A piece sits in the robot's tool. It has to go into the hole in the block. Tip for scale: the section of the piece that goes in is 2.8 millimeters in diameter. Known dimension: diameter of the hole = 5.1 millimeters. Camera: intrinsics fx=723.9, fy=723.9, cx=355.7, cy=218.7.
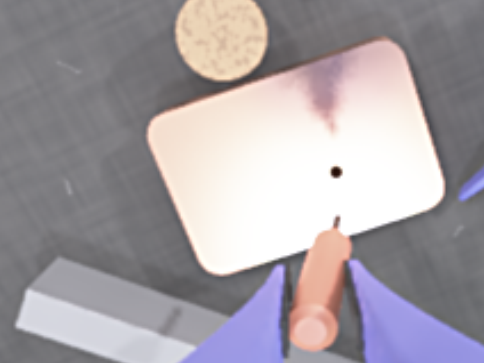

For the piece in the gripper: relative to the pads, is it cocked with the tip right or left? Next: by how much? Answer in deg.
8 deg right
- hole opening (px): (336, 172)
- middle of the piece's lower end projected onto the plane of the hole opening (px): (337, 180)

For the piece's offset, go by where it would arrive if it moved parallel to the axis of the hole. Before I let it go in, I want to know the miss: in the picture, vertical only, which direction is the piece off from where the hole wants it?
Down

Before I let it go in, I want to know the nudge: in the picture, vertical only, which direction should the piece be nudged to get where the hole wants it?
Up
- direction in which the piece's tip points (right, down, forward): [0.05, -0.32, 0.95]
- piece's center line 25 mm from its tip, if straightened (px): (340, 242)
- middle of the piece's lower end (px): (338, 213)

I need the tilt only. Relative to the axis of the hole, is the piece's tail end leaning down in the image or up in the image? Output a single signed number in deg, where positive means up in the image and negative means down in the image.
0

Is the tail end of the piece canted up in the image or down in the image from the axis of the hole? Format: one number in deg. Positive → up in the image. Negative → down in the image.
0

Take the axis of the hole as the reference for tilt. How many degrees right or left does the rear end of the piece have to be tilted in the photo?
5° right.

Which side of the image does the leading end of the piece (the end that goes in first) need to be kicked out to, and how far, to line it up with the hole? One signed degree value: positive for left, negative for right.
5°
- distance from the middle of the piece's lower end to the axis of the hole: 3 mm
